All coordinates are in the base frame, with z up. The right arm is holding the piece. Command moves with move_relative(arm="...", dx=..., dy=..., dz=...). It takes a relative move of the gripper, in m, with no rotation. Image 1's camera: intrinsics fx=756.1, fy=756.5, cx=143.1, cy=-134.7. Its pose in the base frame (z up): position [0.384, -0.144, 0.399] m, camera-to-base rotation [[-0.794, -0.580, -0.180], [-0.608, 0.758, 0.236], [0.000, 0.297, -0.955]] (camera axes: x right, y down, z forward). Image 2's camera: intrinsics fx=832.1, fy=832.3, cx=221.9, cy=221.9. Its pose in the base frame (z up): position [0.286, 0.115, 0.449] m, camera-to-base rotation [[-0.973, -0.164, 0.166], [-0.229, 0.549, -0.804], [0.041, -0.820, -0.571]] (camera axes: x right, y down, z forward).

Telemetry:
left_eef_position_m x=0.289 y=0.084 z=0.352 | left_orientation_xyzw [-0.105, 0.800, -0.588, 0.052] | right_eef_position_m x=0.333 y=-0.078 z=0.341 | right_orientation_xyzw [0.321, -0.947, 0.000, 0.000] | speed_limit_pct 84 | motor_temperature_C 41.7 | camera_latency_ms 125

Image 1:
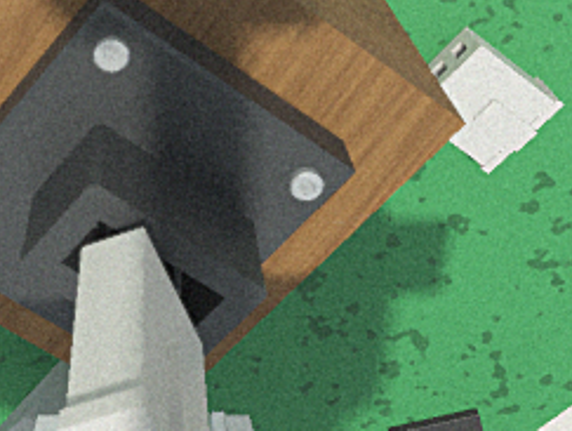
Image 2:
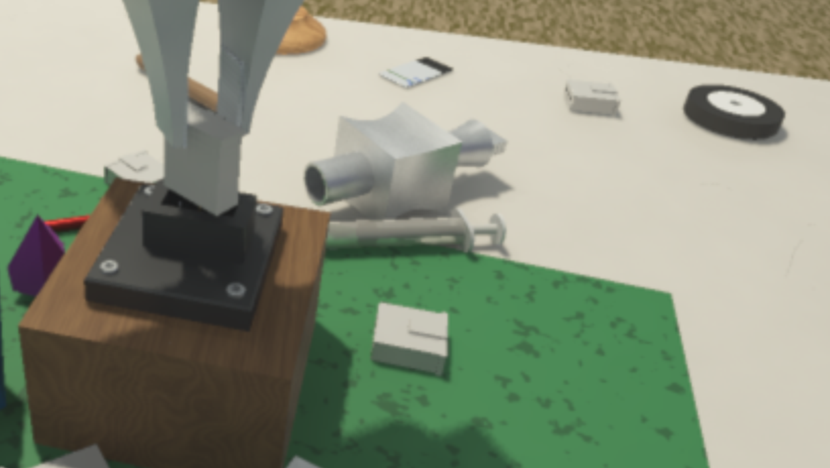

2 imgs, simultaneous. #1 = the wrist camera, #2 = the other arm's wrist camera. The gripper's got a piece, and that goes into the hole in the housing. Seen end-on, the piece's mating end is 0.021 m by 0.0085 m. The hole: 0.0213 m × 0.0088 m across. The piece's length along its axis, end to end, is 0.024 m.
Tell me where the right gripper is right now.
x=0.333 y=-0.078 z=0.341
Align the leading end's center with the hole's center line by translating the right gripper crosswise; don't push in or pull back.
move_relative(arm="right", dx=0.000, dy=0.000, dz=0.000)
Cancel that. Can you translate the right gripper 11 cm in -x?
move_relative(arm="right", dx=-0.110, dy=0.000, dz=0.000)
